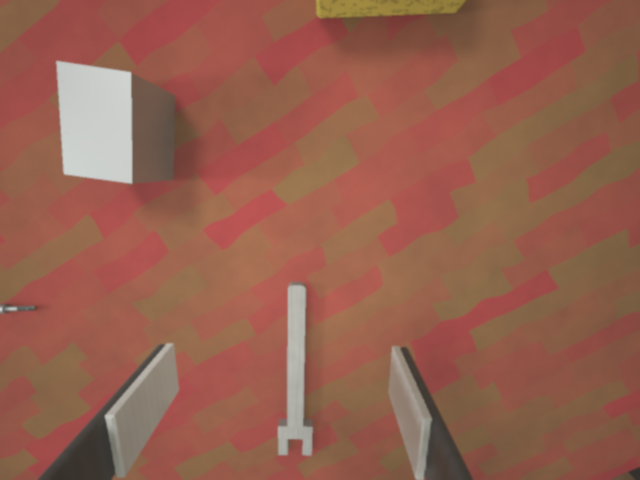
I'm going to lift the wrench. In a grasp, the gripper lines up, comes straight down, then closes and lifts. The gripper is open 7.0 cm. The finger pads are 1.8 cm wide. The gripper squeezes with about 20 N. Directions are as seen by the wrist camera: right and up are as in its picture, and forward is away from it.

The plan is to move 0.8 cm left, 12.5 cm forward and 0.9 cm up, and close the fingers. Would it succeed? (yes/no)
yes

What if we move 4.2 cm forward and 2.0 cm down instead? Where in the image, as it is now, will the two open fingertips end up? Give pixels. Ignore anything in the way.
(220, 371) and (368, 372)

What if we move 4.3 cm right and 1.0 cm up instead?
(309, 335) and (521, 337)
